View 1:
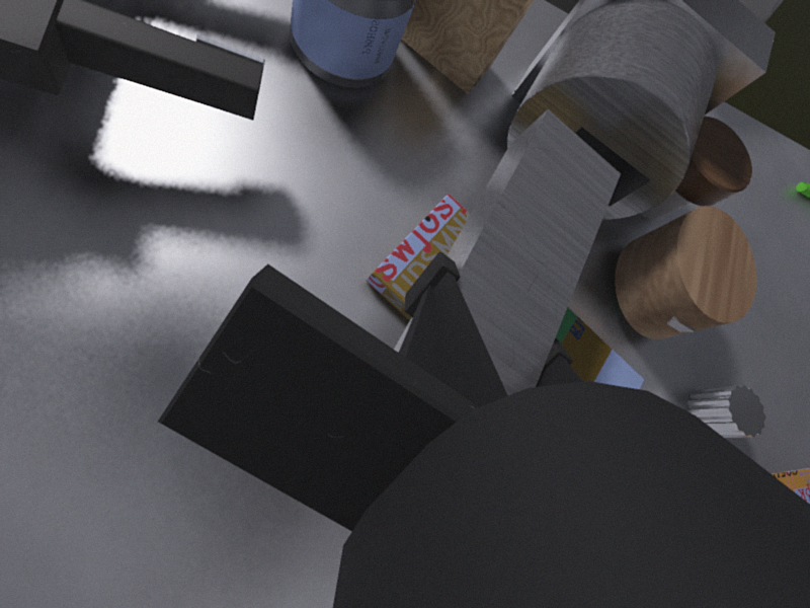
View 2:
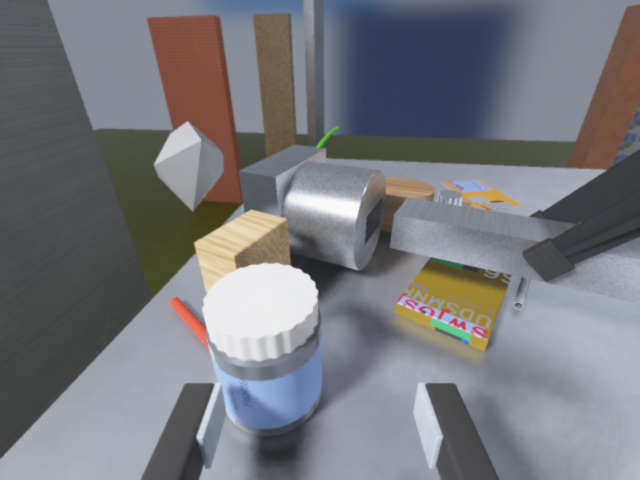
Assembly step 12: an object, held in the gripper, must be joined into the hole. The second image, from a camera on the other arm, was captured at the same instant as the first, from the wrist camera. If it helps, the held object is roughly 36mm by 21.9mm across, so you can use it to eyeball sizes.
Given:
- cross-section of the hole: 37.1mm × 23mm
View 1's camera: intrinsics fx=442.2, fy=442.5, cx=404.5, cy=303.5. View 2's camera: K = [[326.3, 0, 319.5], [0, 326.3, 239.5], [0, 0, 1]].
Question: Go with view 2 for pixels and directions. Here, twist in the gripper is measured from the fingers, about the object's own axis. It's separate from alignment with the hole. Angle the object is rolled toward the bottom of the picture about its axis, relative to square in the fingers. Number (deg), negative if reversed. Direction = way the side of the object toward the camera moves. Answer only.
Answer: 0.0
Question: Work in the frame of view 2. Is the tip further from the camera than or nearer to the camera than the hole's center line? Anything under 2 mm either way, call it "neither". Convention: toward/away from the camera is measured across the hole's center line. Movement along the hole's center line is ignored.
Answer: nearer
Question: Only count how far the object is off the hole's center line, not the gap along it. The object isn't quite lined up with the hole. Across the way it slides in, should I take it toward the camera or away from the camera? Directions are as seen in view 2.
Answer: away
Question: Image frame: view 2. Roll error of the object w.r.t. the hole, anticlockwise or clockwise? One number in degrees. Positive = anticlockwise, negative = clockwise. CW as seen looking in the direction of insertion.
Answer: -4.4
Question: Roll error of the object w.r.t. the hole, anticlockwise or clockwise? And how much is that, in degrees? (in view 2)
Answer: clockwise, 4.4°
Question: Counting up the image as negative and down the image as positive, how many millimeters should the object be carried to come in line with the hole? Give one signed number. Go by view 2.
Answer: +3 mm
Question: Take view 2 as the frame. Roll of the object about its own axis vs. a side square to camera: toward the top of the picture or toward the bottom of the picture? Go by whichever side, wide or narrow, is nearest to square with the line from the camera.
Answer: down
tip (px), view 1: [563, 158]
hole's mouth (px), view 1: [596, 169]
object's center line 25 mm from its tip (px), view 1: [540, 204]
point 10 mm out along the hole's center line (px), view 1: [589, 185]
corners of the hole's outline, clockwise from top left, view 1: [546, 159], [581, 126], [651, 180], [609, 206]
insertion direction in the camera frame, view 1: [0.46, -0.79, 0.40]
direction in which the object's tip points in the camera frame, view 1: [0.46, -0.79, 0.40]
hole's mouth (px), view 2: [373, 220]
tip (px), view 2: [399, 221]
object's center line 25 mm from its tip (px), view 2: [439, 228]
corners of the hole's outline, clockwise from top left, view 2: [382, 197], [379, 223], [364, 245], [366, 216]
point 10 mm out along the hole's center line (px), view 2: [387, 222]
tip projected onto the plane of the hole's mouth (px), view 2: [365, 215]
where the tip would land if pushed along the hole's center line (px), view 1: [581, 120]
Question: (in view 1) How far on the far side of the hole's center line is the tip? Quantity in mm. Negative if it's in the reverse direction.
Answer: -20
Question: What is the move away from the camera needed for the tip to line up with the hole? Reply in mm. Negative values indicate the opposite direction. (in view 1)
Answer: 20
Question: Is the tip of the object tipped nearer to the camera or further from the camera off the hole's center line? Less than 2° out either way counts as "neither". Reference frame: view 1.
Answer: neither
